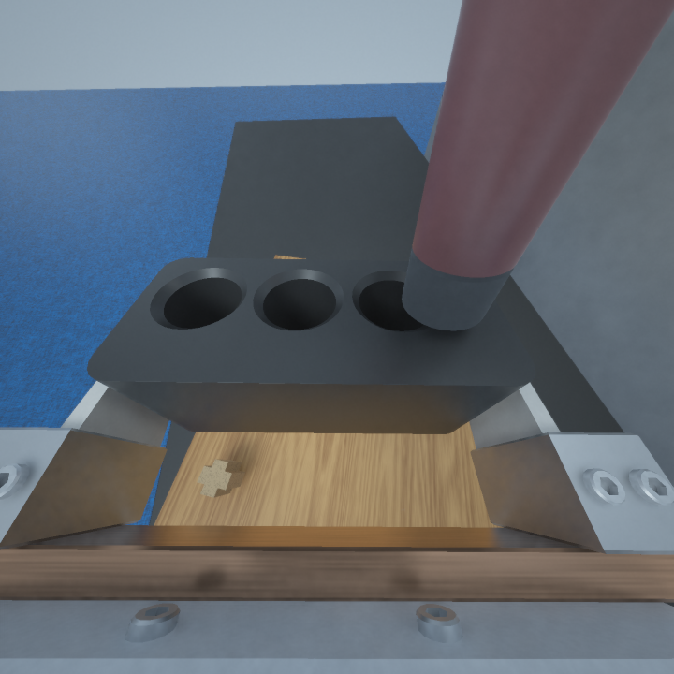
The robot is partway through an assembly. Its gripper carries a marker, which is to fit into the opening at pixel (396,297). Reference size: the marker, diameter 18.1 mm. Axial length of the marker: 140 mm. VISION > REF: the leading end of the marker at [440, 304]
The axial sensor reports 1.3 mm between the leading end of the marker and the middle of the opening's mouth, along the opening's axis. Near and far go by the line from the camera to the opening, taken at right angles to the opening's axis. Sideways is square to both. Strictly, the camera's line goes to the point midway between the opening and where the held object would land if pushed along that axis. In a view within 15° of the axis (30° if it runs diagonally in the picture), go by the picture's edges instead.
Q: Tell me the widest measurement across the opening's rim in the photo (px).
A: 76 px
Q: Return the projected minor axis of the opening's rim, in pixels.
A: 49 px
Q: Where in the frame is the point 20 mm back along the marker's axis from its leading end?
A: [475, 214]
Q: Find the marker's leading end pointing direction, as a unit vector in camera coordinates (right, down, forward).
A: [0.06, 0.64, 0.76]
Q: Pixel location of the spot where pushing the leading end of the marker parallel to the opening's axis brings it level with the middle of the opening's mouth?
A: [438, 308]
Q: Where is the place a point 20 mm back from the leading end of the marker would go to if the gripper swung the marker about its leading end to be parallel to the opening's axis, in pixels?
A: [487, 216]
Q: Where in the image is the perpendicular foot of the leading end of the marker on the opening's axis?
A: [397, 293]
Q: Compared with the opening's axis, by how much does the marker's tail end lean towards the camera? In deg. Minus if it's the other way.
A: 0
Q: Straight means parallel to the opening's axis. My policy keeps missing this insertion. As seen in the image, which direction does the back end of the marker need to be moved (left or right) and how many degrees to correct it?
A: Right, 5 degrees
